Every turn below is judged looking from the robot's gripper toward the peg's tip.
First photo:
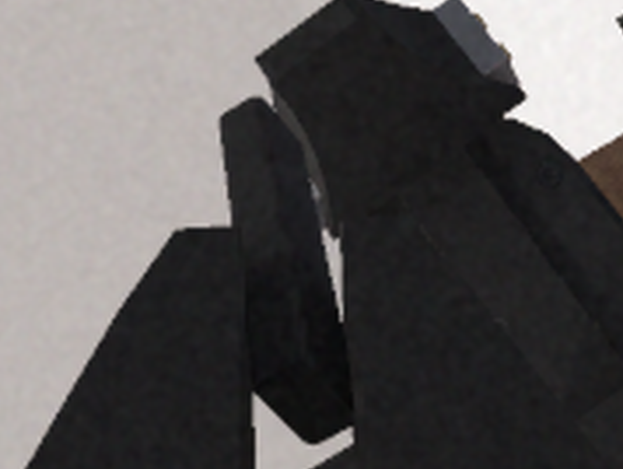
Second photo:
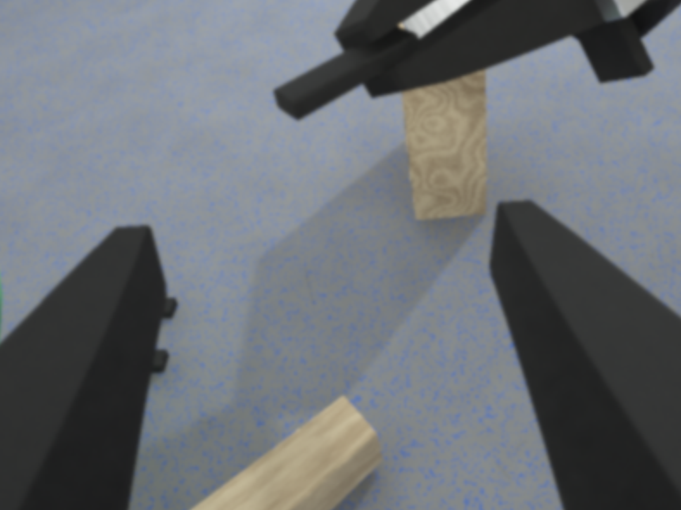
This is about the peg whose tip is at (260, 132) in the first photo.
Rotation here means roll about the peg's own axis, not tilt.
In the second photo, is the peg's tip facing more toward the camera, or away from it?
Toward
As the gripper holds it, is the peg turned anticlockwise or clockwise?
Anticlockwise
